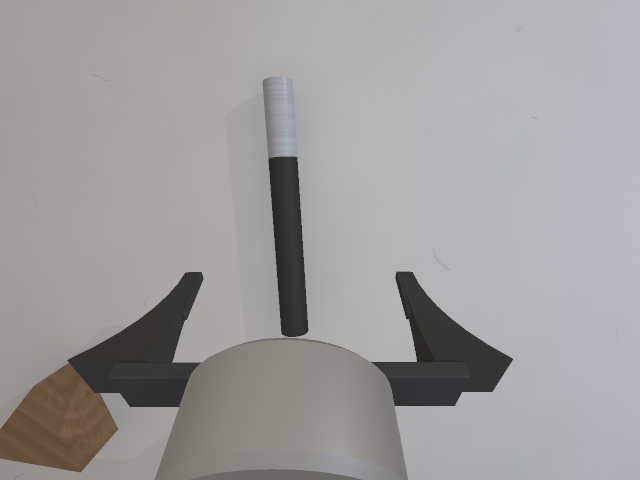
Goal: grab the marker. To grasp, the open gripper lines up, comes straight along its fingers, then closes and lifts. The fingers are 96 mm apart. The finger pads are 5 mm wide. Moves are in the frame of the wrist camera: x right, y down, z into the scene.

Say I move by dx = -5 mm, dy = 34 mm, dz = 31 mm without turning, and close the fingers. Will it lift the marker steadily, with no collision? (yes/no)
yes

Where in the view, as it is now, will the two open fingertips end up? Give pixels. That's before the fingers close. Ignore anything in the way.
(213, 325) and (375, 325)

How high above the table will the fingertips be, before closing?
7 mm
